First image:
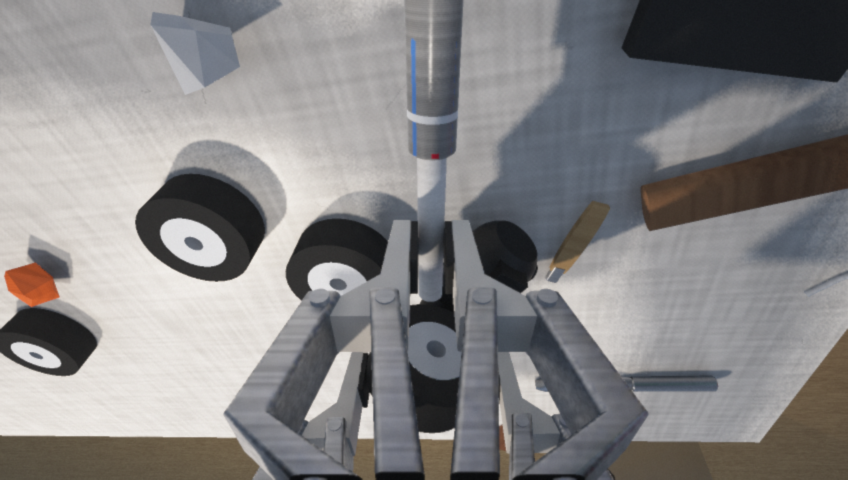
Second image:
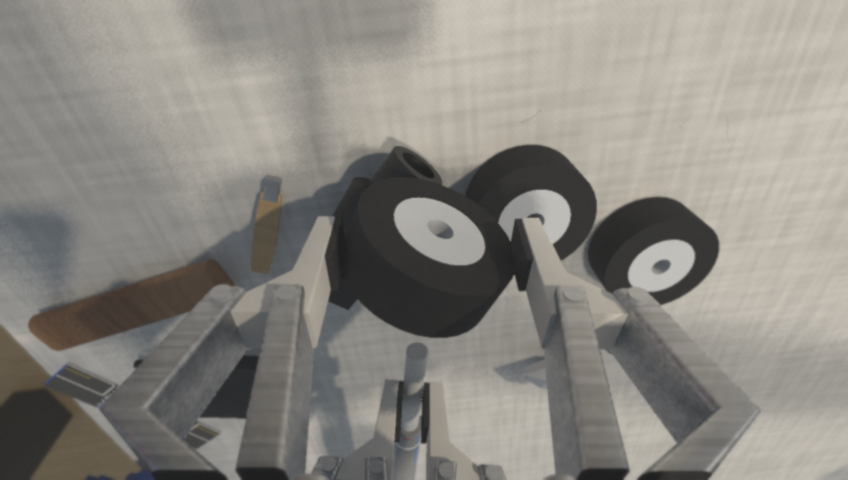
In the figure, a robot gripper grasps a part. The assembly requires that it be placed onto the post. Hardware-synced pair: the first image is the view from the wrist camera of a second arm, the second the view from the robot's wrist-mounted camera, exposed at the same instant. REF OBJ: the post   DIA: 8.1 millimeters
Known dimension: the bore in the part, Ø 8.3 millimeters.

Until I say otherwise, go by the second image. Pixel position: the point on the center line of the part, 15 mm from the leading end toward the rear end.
(434, 239)
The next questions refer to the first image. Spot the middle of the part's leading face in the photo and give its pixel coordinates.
(436, 348)
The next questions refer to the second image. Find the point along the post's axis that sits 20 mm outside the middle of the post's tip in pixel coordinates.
(421, 313)
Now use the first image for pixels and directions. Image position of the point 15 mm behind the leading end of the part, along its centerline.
(425, 370)
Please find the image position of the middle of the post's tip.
(430, 294)
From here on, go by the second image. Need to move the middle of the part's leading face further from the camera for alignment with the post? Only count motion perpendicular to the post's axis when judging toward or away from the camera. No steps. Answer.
No
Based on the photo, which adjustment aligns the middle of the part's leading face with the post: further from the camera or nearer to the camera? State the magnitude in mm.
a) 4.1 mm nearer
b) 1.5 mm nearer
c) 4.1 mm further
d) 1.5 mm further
a
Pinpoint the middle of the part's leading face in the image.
(416, 273)
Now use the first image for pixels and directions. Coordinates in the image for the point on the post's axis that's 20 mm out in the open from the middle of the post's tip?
(429, 333)
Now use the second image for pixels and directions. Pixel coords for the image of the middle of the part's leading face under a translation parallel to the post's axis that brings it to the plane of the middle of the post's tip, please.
(410, 340)
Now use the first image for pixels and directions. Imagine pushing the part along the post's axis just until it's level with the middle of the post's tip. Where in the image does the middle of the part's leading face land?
(438, 286)
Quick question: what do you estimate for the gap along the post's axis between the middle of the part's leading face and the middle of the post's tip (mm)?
34.1 mm
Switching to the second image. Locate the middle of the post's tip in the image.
(417, 350)
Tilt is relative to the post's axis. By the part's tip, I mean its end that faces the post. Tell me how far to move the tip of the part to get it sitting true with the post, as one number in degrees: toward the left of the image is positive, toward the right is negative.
-17°
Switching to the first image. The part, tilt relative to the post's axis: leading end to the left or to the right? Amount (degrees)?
Right, 17°
